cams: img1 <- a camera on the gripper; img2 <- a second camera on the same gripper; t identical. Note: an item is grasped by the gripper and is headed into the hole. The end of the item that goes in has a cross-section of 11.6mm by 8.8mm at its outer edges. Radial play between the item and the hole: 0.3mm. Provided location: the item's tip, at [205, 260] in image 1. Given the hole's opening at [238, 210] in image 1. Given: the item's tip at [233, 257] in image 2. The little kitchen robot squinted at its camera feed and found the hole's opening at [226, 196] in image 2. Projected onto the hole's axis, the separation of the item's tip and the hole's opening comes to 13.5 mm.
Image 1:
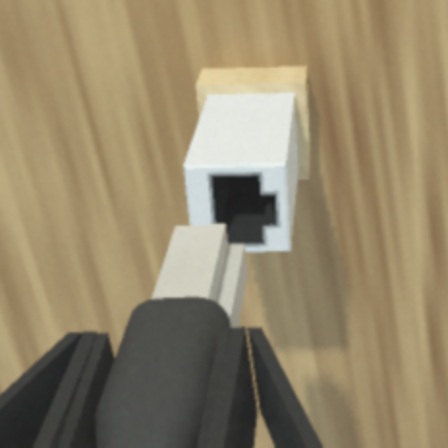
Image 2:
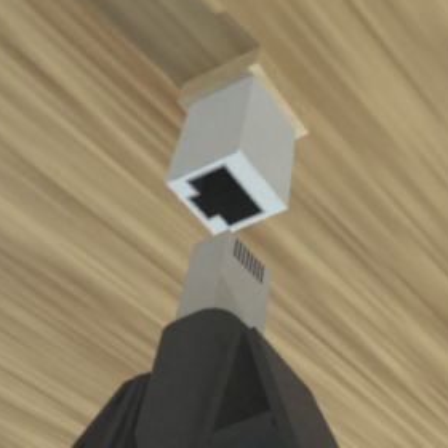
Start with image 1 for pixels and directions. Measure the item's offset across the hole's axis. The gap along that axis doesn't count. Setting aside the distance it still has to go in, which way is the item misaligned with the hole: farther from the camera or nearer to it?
Nearer
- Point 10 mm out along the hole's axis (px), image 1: [229, 253]
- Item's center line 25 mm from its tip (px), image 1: [165, 416]
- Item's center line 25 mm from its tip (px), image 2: [205, 412]
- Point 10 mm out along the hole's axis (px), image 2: [217, 240]
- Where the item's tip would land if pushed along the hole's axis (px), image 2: [244, 197]
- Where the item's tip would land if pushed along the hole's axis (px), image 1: [219, 201]
